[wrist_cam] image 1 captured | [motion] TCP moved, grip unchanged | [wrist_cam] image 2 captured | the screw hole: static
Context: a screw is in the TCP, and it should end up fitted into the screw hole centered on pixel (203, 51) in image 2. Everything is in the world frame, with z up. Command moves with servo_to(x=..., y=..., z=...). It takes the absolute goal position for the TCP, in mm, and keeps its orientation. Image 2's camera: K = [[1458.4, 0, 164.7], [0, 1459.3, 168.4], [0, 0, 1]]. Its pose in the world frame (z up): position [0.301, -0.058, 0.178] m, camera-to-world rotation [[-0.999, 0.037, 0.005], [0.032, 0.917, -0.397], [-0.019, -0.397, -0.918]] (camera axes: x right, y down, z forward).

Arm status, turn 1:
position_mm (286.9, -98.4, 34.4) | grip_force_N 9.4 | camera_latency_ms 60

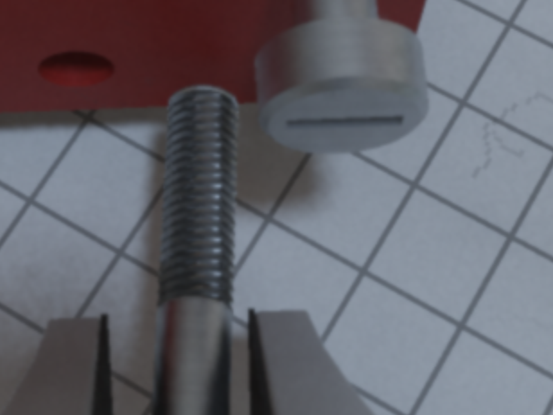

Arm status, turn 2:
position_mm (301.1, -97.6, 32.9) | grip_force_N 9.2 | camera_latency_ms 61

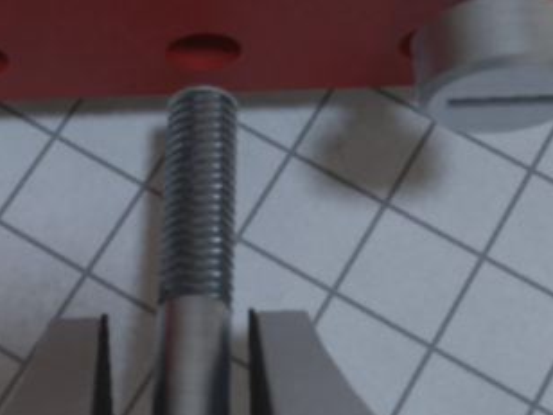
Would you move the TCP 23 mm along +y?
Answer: servo_to(x=301.1, y=-74.6, z=32.9)

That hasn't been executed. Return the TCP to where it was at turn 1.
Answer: servo_to(x=286.9, y=-98.4, z=34.4)

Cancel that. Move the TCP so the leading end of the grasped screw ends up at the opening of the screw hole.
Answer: servo_to(x=300.9, y=-102.2, z=36.5)
